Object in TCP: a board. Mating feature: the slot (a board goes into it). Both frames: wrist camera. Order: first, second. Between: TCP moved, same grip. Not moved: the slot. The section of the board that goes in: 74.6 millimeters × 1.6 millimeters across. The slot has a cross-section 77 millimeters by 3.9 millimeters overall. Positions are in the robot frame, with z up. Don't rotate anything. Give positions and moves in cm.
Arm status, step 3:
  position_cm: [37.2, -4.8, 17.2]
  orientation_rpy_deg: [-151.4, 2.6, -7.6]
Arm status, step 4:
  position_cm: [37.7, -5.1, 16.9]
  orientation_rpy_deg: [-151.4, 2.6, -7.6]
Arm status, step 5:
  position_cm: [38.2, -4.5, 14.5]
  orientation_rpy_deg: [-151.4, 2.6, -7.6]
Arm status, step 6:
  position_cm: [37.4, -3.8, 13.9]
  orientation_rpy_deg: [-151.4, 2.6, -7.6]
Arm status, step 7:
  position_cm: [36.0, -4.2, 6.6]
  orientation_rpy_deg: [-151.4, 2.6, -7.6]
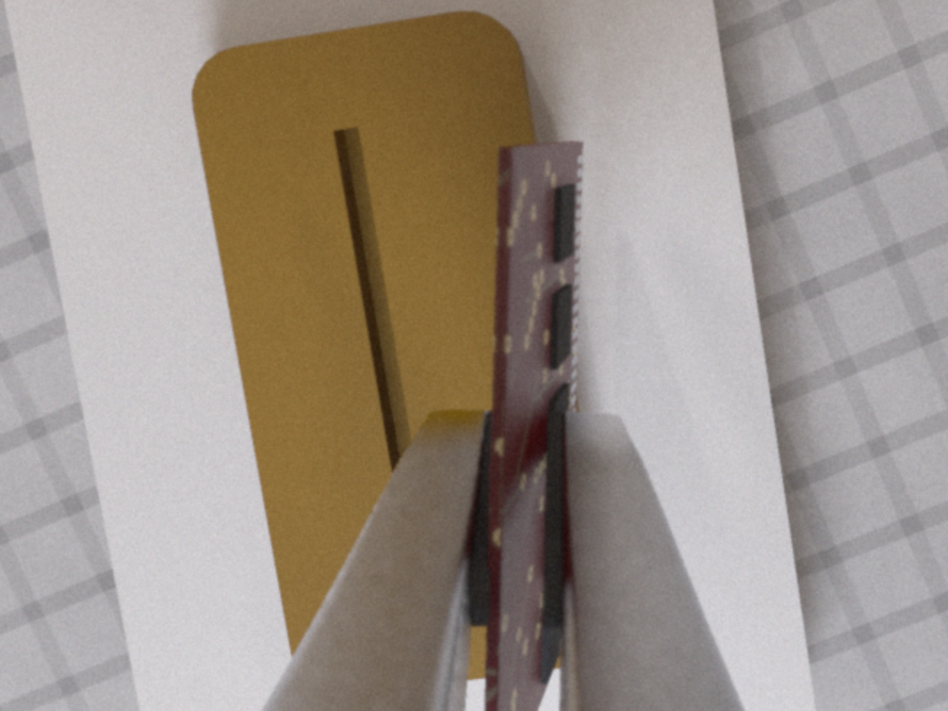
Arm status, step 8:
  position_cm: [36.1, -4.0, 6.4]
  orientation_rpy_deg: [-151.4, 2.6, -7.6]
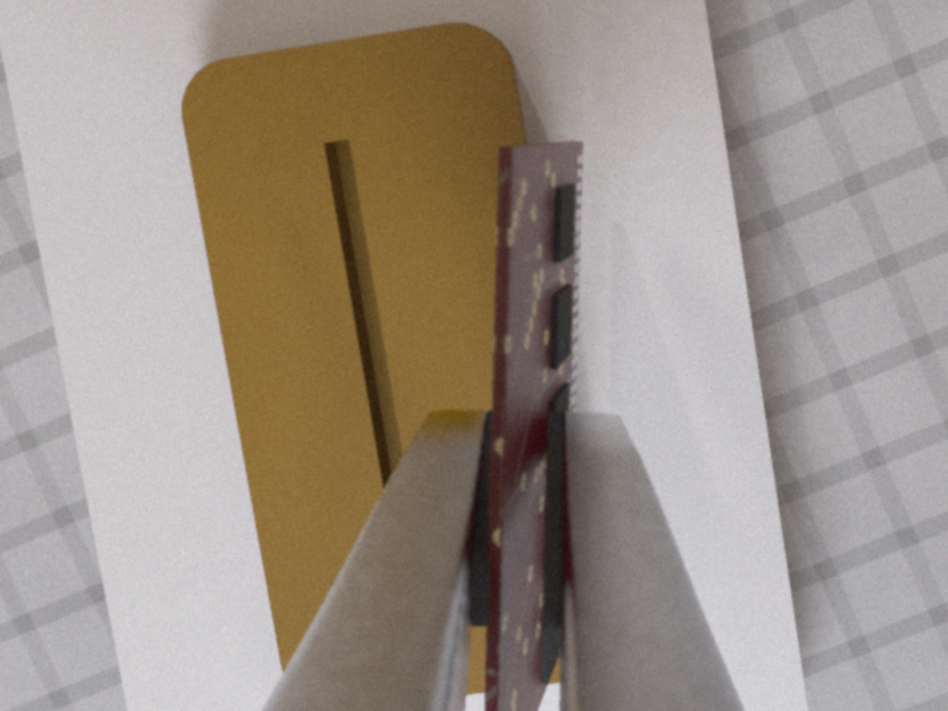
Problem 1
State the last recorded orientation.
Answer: [-151.4, 2.6, -7.6]
